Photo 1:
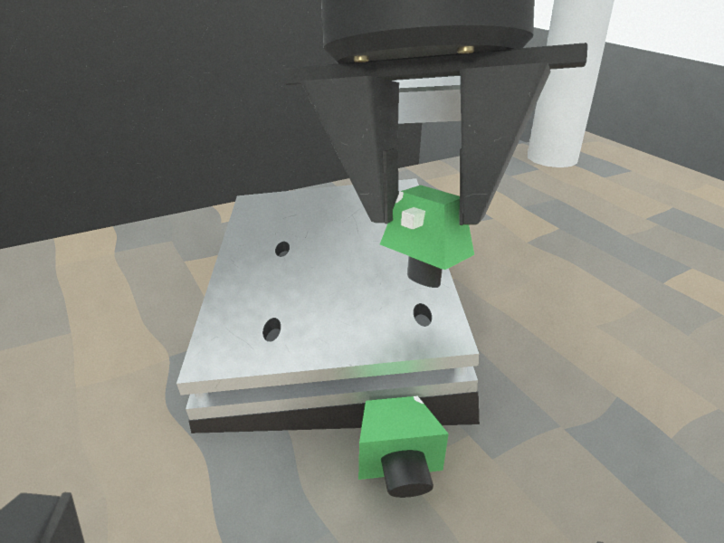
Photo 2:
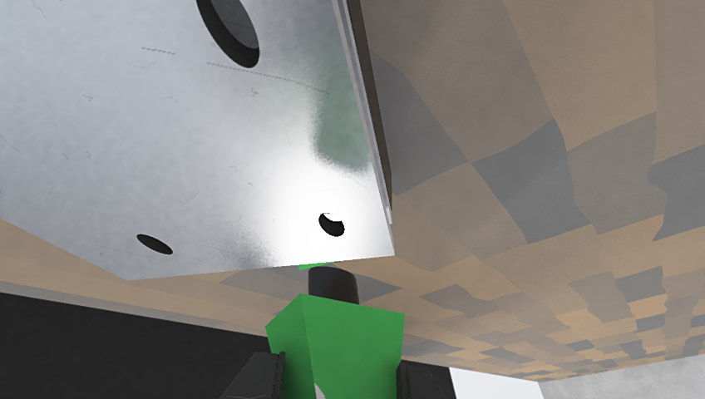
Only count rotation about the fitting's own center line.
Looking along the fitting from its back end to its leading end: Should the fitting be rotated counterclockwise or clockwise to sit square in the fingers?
Counterclockwise
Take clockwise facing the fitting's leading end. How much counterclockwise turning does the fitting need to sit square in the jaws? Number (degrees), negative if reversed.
-23.6
